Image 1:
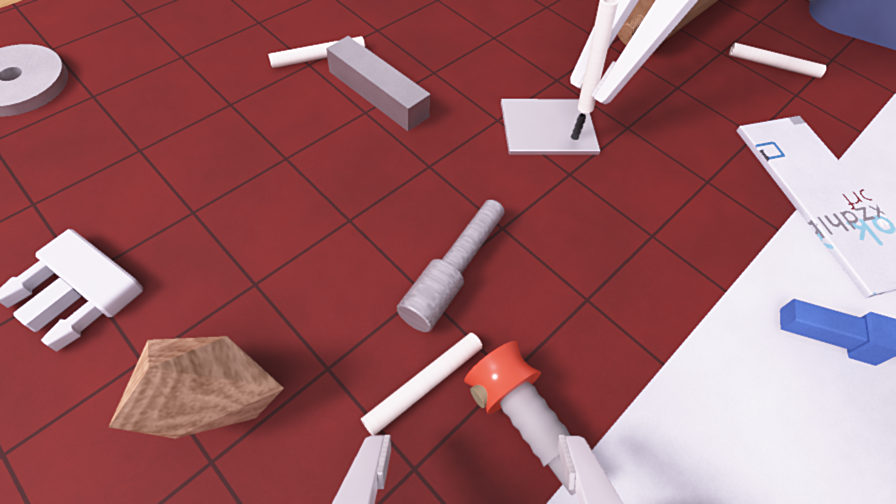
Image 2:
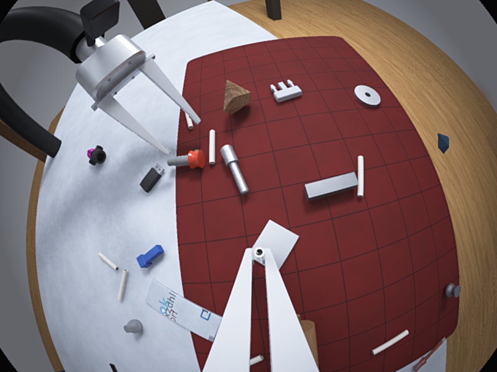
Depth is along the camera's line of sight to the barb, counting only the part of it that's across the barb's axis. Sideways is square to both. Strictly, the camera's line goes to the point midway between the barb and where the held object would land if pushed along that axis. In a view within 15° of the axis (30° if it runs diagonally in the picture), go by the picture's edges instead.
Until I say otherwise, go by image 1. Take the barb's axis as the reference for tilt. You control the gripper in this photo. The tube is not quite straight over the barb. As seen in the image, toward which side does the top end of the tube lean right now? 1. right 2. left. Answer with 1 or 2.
2

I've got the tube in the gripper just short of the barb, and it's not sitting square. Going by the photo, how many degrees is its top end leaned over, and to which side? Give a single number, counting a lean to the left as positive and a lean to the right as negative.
7°

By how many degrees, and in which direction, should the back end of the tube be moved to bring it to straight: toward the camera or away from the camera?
5°, toward the camera
